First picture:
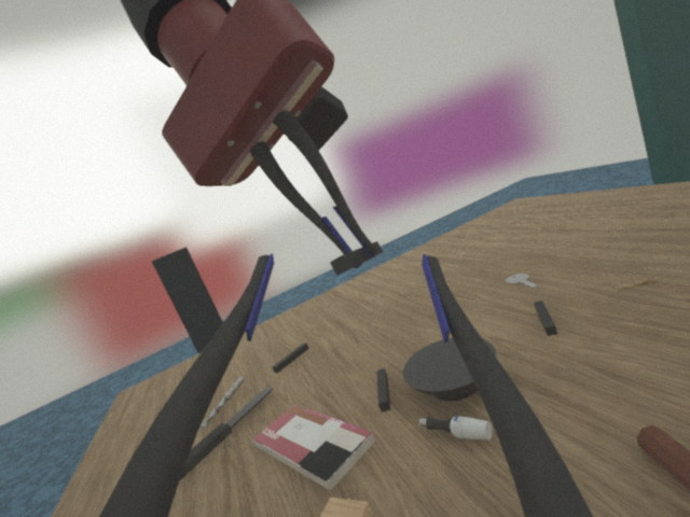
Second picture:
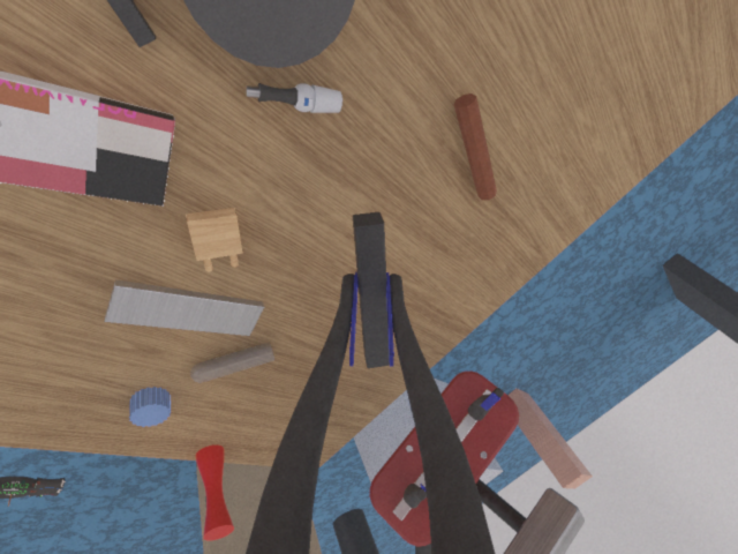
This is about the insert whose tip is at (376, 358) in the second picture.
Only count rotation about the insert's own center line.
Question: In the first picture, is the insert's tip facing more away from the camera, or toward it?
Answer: toward
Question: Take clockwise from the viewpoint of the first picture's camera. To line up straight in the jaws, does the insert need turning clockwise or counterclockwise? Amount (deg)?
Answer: 9° counterclockwise
